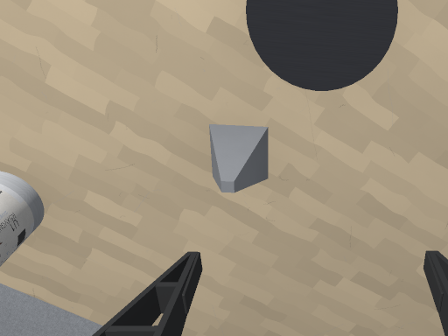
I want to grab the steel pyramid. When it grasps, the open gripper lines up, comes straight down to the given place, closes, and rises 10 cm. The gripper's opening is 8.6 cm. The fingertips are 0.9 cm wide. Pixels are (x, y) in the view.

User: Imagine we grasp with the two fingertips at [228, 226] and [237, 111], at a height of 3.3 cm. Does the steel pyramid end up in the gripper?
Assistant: Yes.
